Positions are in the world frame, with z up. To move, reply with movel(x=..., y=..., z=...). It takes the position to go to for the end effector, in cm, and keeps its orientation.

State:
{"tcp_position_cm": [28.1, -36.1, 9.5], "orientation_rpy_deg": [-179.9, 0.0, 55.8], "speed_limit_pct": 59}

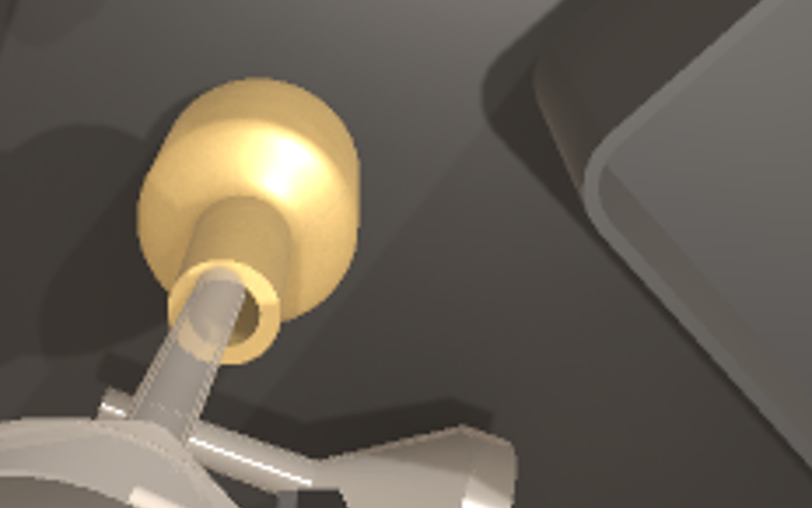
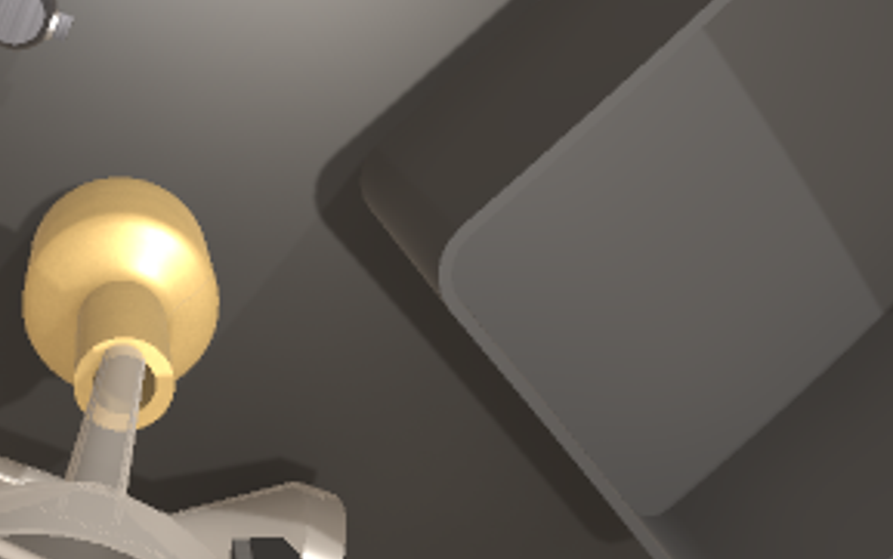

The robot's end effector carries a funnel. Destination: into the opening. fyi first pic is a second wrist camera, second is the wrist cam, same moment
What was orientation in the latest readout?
[-179.9, 0.0, 55.8]
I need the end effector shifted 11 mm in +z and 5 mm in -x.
movel(x=27.6, y=-36.1, z=10.6)
